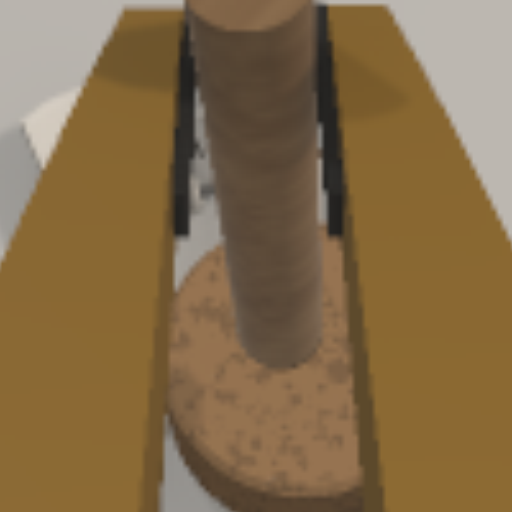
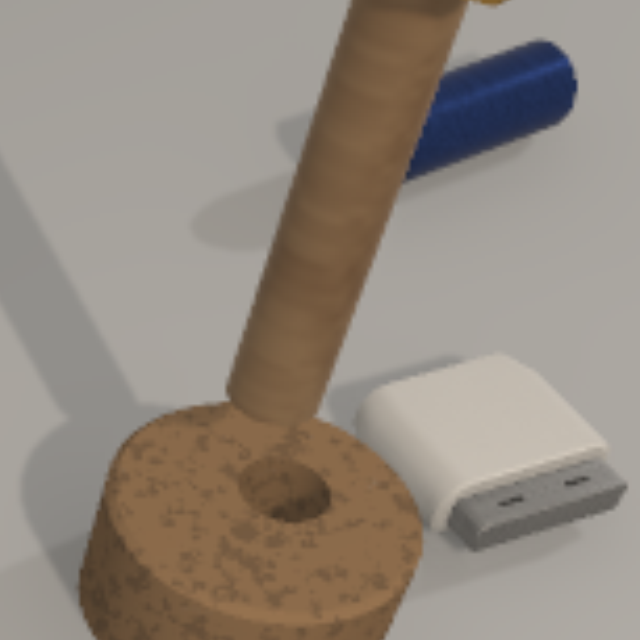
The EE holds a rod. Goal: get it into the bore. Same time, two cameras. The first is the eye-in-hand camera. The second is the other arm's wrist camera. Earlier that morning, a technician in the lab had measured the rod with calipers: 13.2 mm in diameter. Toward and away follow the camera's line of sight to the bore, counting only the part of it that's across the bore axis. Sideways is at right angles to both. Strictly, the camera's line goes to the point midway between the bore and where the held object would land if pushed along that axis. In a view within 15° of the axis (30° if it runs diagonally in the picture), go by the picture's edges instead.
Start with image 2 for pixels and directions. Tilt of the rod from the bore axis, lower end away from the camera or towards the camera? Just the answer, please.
Towards
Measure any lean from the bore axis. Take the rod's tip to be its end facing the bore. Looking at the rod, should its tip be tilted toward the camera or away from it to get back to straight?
away
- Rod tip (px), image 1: (279, 326)
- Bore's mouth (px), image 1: (281, 329)
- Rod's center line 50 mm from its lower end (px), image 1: (265, 168)
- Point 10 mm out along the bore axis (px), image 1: (281, 305)
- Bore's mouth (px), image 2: (284, 489)
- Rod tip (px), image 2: (272, 395)
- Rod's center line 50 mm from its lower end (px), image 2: (383, 75)
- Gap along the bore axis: 17.2 mm
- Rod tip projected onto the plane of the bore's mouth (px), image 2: (241, 484)
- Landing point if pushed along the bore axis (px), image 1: (279, 366)
